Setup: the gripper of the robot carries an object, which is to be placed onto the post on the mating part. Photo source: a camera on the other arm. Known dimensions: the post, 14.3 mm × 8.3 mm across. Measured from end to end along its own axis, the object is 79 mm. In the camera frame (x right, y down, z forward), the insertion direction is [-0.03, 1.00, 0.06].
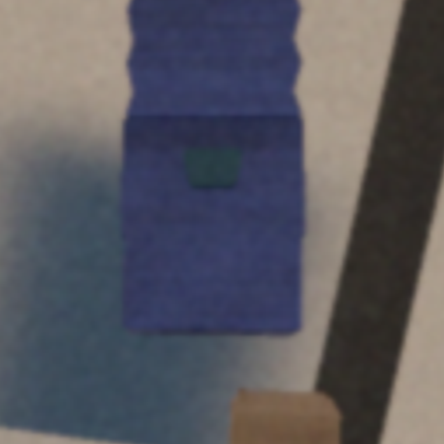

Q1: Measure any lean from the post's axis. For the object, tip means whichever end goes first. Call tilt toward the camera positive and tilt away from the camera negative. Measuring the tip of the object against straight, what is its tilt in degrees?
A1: +10.8°
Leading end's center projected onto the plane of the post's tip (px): (208, 386)
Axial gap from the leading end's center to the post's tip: 7.5 mm
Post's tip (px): (284, 393)
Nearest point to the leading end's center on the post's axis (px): (286, 339)
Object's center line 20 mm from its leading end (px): (211, 190)
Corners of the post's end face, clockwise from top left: (238, 387), (328, 391), (333, 400), (239, 396)
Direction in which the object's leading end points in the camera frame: [-0.02, 0.99, -0.13]
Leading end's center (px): (210, 332)
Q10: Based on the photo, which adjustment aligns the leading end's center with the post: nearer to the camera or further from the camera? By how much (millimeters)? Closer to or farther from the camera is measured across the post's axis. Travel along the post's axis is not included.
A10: Can't tell exactly from this view: somewhere between 6.0 mm nearer and 5.0 mm further. I'd look again from closer, or from another side.
